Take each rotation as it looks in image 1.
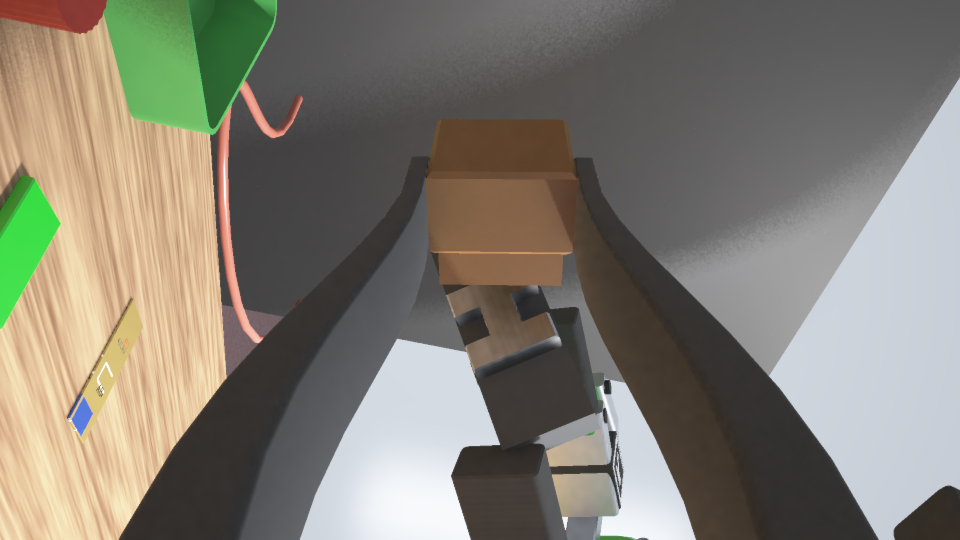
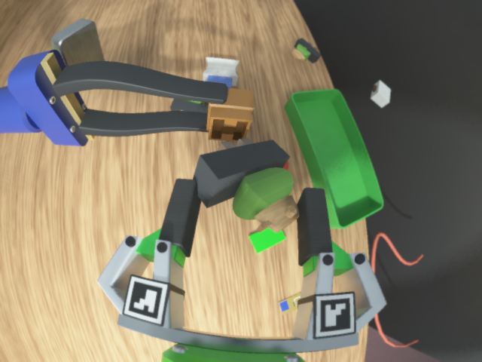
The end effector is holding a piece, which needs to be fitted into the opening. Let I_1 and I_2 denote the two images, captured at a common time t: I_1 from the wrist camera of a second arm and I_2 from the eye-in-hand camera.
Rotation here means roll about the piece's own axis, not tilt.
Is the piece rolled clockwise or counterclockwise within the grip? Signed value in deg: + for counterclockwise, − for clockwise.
+26

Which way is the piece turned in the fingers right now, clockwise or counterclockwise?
counterclockwise
